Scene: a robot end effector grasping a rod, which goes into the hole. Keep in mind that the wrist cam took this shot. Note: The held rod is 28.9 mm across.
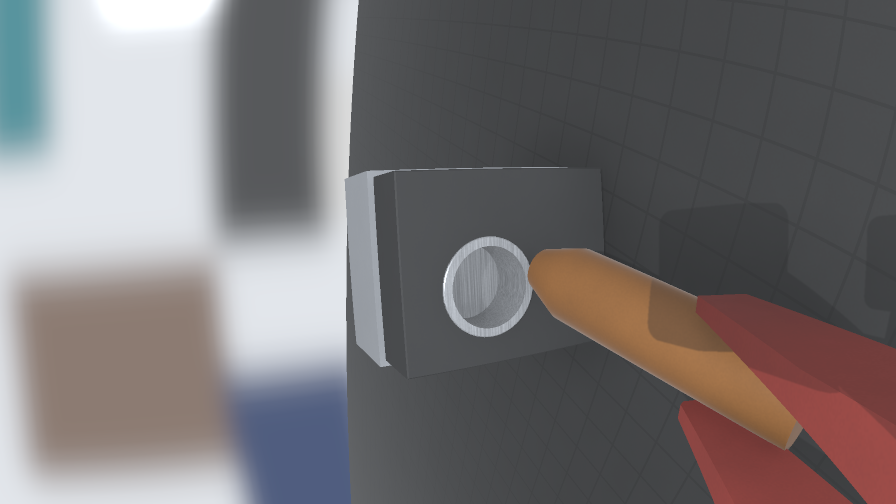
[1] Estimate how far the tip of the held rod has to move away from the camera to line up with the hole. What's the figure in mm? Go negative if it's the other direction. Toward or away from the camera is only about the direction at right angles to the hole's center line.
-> -18.9
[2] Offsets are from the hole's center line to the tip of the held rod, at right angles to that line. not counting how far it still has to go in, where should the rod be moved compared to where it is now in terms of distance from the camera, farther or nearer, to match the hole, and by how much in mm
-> nearer, 18.9 mm
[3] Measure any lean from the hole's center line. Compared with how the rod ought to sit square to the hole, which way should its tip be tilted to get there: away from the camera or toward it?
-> Away from the camera
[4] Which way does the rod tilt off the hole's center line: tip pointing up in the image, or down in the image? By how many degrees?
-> up, 13°
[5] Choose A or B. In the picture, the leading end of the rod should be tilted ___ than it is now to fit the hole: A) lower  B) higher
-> A
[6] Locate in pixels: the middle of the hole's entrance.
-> [490, 287]
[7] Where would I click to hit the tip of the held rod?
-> [543, 268]
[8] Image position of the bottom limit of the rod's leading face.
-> [535, 288]
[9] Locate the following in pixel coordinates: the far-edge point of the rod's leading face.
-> [556, 270]
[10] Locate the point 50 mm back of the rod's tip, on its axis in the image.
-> [643, 319]
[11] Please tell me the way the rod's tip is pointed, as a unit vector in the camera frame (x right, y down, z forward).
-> [-0.56, -0.30, 0.77]
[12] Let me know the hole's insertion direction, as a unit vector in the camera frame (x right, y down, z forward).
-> [-0.40, -0.04, 0.92]
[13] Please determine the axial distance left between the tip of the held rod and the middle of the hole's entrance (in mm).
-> 5.5 mm
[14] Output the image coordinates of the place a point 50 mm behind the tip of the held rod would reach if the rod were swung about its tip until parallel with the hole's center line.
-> [630, 282]
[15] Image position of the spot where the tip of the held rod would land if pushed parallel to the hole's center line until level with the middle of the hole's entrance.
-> [535, 267]
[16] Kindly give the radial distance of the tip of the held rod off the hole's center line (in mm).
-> 21.9 mm
